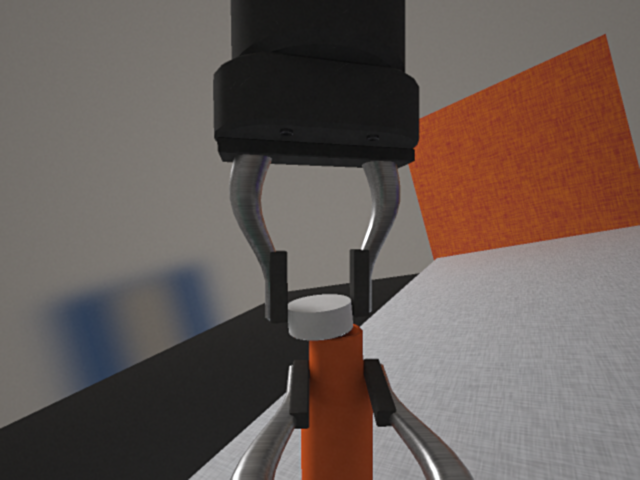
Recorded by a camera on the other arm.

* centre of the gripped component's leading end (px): (321, 327)
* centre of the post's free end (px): (336, 329)
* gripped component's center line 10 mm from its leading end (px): (319, 306)
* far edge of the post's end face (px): (335, 321)
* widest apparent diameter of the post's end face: 51 px
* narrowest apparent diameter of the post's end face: 17 px
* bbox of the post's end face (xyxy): [310, 321, 361, 338]
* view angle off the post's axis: 71°
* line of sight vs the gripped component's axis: 71°
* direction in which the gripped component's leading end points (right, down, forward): [0.10, 0.99, 0.05]
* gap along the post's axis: 1.5 mm
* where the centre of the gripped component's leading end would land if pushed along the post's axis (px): (321, 331)

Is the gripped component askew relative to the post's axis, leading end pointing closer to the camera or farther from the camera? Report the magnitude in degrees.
1° farther

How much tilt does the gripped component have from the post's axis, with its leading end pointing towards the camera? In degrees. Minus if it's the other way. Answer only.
-1

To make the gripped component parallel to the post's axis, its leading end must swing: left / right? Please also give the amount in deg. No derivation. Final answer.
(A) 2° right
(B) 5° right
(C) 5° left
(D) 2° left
C

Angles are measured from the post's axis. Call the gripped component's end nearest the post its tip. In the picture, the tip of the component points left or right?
right
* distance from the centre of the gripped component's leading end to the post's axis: 7.3 mm
